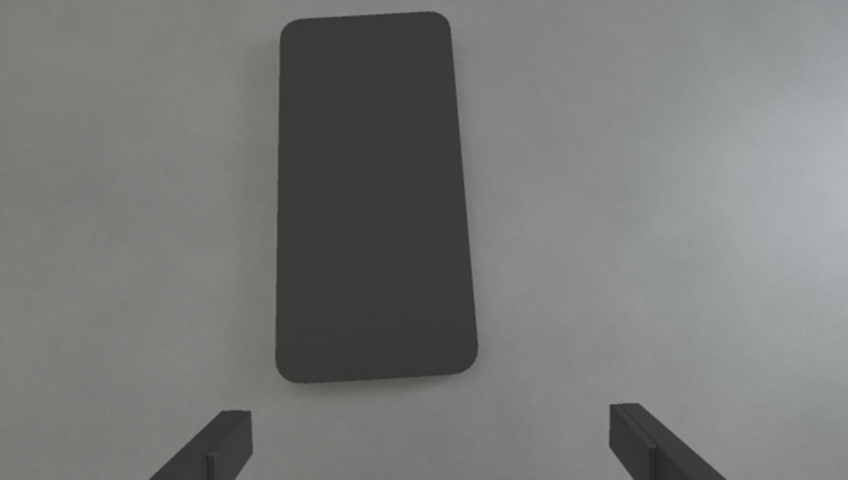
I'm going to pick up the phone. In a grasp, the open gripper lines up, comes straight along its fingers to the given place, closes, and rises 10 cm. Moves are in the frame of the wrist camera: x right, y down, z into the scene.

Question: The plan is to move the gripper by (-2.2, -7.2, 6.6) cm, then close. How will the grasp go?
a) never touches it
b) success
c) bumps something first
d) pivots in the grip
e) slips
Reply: b

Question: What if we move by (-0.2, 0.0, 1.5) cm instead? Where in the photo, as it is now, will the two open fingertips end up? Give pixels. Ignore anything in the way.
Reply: (261, 412) and (581, 406)

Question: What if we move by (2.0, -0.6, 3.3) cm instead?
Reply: (349, 373) and (635, 368)
